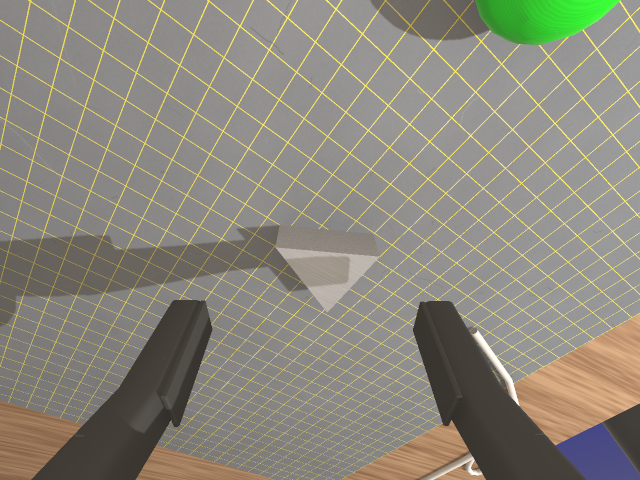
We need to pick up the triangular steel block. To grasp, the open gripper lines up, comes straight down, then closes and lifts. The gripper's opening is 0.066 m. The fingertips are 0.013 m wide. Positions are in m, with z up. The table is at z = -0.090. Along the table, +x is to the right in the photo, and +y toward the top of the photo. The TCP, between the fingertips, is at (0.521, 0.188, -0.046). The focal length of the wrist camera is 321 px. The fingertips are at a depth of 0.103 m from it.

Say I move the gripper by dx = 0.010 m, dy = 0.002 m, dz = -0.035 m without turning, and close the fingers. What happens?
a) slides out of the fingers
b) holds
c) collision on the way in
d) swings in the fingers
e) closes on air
b
